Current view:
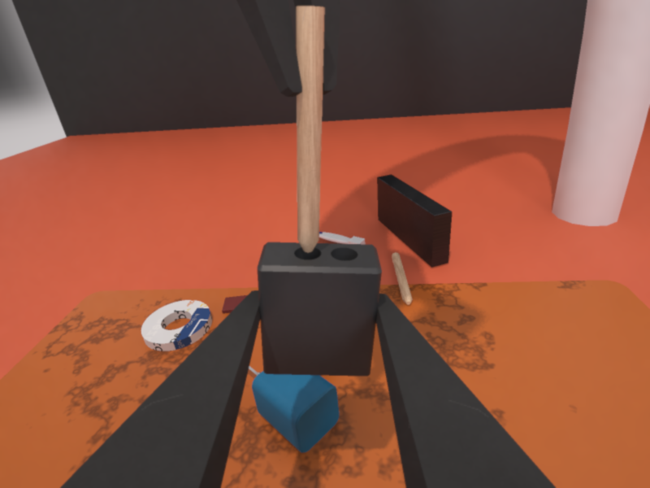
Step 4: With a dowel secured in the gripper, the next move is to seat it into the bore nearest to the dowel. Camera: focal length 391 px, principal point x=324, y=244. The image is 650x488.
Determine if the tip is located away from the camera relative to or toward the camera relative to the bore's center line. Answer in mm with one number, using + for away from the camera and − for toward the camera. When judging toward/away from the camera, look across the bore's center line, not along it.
1.9
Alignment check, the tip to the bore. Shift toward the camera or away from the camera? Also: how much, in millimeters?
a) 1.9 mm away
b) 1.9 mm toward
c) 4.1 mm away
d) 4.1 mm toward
b
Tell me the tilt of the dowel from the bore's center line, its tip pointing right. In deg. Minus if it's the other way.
0
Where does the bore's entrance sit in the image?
x=307, y=253
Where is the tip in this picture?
x=308, y=250
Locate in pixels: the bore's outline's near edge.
x=307, y=259
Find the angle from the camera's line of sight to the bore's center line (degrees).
61
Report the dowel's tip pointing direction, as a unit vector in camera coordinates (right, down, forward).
[-0.03, 0.88, 0.47]
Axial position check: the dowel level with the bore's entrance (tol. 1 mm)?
Yes
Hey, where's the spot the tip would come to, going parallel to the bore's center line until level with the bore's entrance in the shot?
x=308, y=250
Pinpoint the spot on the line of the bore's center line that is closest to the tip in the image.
x=307, y=252
